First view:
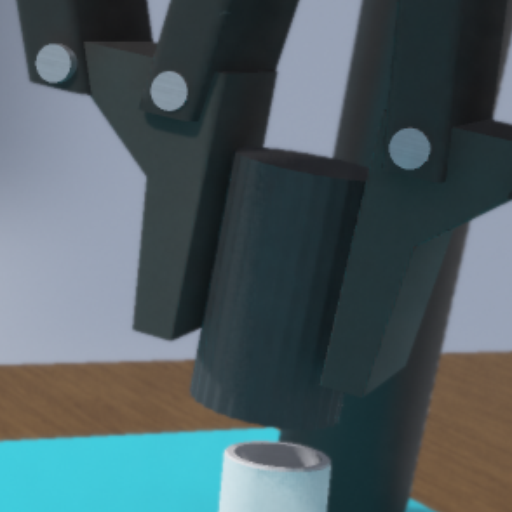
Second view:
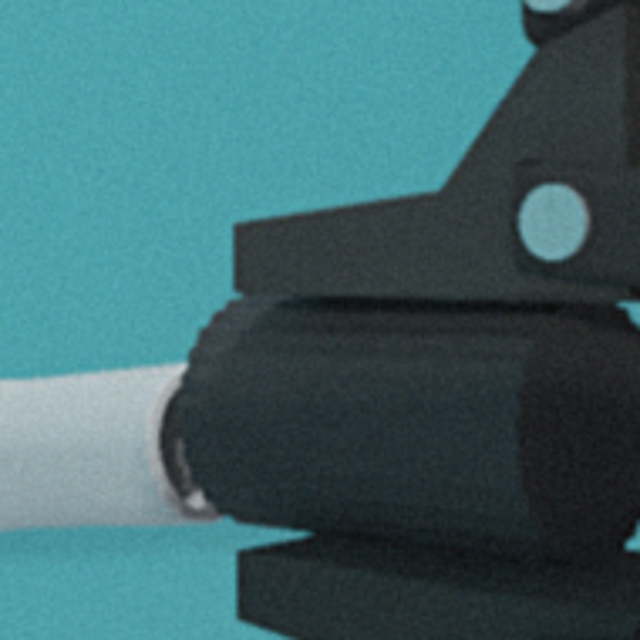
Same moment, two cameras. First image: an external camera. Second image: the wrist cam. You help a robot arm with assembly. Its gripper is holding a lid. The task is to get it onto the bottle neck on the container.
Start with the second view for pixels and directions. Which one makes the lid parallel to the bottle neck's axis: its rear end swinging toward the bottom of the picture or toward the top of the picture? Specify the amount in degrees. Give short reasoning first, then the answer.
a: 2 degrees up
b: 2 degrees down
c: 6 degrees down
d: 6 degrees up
Leading end at [258, 408]
30 mm back along its center line: [583, 428]
If it were straight, that would be at [583, 382]
The difference has a component of 46.1 px toward the bottom of the picture
At about 14.64 px/mm, that's 46.1 / 14.64 = 3.1 mm
Its rear end leans asin(3.1 / 30) = 6° that way, so its leading end points toward the top of the picture
Answer: d
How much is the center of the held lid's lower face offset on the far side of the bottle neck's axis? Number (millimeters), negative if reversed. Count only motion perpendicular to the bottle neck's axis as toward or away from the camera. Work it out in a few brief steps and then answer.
The second view: leading end at [258, 408], bottle neck at [204, 442]
The first view: leading end at [264, 404], bottle neck at [277, 454]
Let g be the gap along the axis, d the offset away from the second view's camera, and s the offset downward in the second view
s ≈ -2.5 mm
In the second view it looks 4.6 mm out along the axis: 0.73 g + 0.69 d + 0.01 s = 4.6
In the first view it looks 6.1 mm out along the axis: 0.97 g + 0.25 d - 0.09 s = 6.1
Solving: g = 6.0 mm, d = 0.4 mm
Answer: +0.4
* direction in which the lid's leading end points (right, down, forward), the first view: [-0.17, 0.96, 0.21]
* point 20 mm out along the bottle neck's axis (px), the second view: [397, 430]
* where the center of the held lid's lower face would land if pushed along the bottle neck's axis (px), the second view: [205, 412]
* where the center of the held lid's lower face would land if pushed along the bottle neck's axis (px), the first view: [259, 450]
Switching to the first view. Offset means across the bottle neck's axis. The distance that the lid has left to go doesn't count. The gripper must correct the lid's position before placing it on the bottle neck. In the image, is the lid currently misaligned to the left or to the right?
To the left
